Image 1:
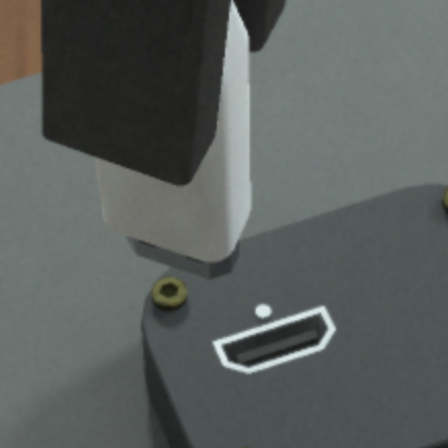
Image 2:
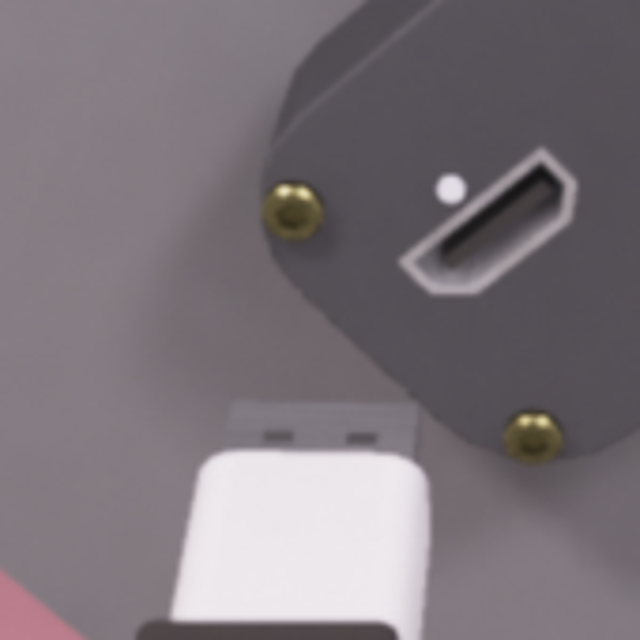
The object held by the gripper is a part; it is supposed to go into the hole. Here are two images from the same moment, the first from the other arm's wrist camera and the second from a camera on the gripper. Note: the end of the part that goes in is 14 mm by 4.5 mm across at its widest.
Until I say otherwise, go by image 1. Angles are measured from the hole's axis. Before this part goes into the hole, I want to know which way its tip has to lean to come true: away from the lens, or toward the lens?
Toward the lens

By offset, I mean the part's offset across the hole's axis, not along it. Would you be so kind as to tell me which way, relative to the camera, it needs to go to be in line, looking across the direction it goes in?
Away from the camera

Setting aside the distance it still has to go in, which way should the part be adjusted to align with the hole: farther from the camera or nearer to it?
Farther

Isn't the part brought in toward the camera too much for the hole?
Yes

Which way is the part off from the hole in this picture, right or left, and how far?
Left, 12.4 mm

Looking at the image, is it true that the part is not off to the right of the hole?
Yes

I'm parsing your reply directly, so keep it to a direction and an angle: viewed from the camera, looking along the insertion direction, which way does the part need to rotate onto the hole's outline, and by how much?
counterclockwise 43°
